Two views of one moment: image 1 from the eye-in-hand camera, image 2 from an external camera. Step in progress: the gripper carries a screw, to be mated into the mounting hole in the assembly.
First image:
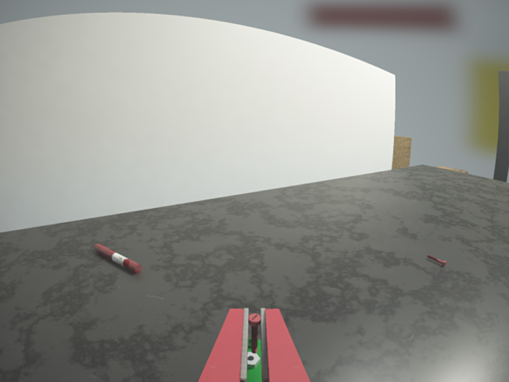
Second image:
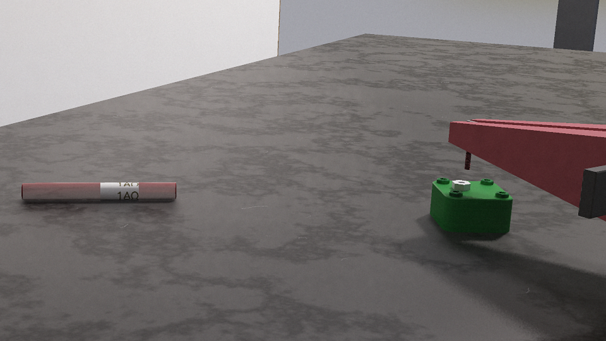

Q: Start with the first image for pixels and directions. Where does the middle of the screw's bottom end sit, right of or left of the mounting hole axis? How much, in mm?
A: right, 1.9 mm
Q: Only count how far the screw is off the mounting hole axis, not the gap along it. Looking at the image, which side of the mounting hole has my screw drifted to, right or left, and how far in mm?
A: Right, 1.9 mm
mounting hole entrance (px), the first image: (250, 358)
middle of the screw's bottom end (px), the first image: (254, 351)
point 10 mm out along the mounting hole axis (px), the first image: (250, 345)
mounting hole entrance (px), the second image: (461, 182)
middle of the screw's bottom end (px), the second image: (467, 169)
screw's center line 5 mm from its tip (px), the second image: (468, 159)
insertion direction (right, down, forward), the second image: [-0.05, 0.97, 0.23]
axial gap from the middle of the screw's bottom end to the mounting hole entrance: 7.0 mm
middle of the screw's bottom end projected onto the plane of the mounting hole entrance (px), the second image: (465, 182)
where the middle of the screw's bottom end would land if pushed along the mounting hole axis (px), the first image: (254, 360)
